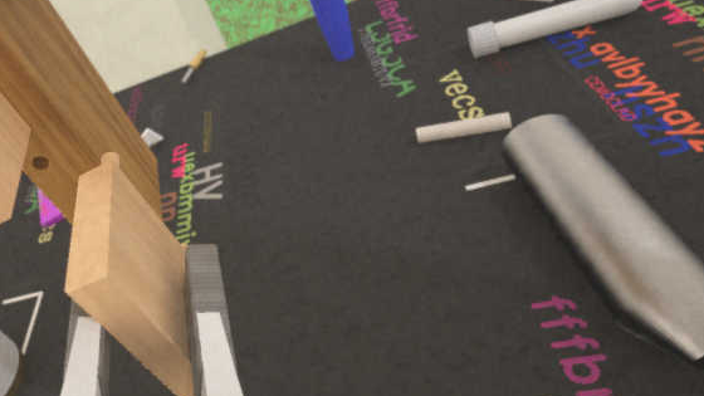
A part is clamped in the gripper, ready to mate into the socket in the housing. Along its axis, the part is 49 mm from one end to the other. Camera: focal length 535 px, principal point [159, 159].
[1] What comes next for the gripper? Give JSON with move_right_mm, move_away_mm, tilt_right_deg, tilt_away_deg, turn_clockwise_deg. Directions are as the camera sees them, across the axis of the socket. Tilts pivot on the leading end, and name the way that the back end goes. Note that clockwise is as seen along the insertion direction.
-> {"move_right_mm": -21.7, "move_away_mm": 11.5, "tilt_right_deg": 1, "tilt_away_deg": 1, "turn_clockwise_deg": 2}
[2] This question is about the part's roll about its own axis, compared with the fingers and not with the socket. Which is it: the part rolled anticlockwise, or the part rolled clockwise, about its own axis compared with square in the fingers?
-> anticlockwise
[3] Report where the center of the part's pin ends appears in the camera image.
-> [149, 206]
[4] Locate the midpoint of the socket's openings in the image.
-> [78, 206]
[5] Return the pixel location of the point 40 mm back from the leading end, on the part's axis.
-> [153, 319]
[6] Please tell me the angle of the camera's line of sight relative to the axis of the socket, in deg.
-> 42 degrees
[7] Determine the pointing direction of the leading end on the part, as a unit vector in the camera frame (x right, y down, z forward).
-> [-0.04, -0.59, 0.80]
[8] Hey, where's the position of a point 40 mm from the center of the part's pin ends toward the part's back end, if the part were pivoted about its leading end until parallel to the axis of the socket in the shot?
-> [157, 320]
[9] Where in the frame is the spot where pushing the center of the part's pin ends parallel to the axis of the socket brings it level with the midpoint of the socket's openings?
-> [147, 179]
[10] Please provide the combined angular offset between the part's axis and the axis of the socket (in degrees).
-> 1 degree
